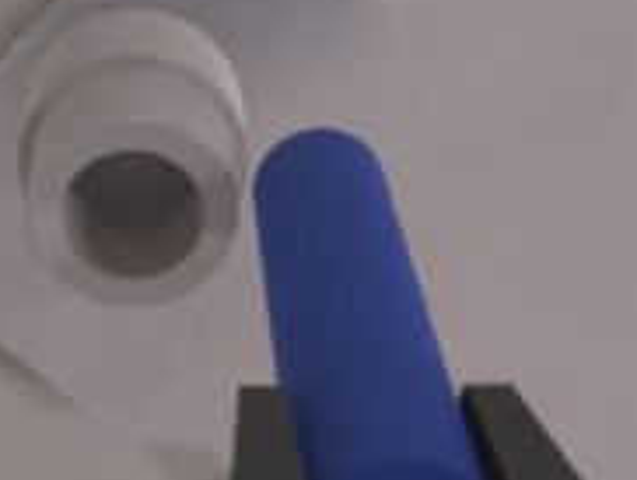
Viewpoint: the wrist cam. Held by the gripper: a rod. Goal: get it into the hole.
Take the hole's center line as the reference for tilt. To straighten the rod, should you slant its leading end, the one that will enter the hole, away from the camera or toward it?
toward
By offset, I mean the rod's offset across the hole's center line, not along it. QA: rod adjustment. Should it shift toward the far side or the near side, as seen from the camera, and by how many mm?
Far side, 1 mm
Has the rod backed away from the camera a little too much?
No
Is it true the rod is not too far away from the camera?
Yes
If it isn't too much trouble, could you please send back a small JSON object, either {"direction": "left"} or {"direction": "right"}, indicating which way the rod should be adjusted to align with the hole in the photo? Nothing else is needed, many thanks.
{"direction": "left"}
